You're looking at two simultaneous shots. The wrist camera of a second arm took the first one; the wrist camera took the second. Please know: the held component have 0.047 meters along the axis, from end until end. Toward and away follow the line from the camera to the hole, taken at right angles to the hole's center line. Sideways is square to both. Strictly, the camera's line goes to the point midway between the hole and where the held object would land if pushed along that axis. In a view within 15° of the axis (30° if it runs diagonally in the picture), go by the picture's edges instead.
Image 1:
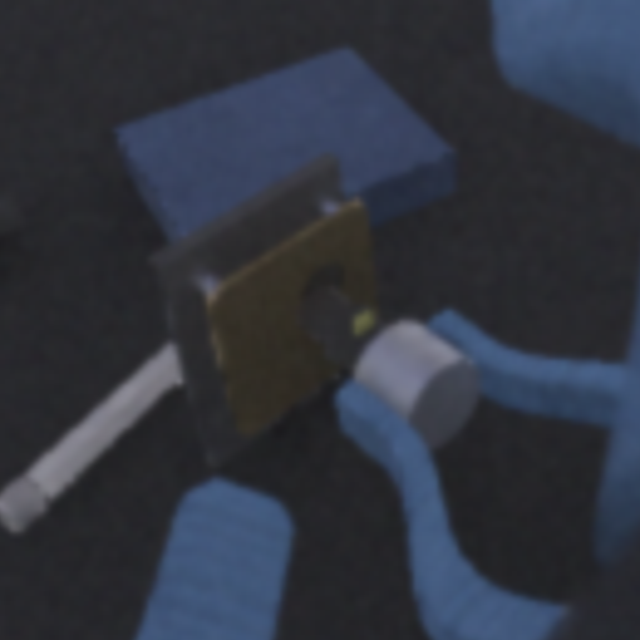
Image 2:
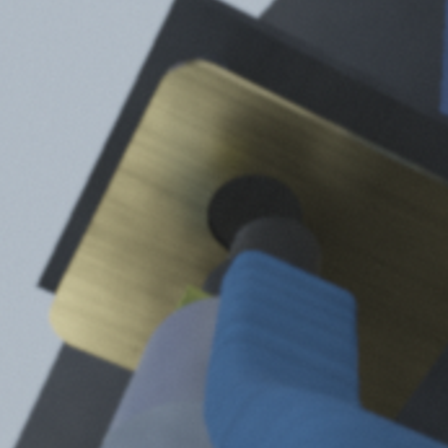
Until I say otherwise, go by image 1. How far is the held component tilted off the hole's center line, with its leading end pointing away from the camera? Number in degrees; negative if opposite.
+5
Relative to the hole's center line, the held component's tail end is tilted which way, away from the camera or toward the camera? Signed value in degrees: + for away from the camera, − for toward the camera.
-5
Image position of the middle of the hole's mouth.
(323, 285)
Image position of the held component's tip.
(316, 308)
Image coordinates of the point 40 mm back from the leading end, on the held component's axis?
(423, 389)
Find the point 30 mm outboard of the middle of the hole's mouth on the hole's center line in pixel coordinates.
(405, 349)
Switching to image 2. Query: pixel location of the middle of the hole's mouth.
(254, 217)
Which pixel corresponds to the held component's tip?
(277, 255)
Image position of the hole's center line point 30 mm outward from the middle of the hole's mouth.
(236, 350)
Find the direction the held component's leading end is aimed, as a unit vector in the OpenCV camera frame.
[0.09, -0.44, 0.89]
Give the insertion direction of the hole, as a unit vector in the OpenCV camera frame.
[0.00, -0.46, 0.89]
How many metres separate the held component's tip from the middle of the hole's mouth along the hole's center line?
0.001 m
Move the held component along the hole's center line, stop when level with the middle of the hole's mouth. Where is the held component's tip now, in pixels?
(277, 253)
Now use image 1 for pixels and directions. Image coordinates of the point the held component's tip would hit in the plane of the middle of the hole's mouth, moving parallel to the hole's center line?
(314, 307)
